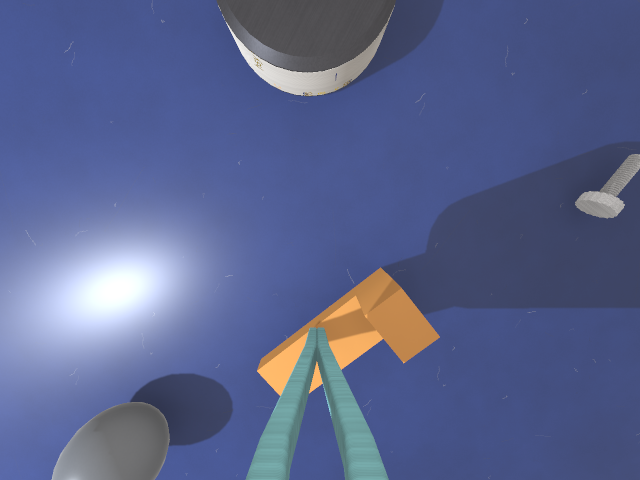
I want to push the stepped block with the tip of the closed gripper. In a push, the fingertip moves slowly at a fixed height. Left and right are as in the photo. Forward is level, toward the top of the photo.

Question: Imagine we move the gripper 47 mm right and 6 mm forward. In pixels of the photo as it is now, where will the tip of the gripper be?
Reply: [393, 327]

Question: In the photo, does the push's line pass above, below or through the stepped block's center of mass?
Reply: Through it

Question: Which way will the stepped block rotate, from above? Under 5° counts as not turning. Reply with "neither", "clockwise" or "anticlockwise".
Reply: neither
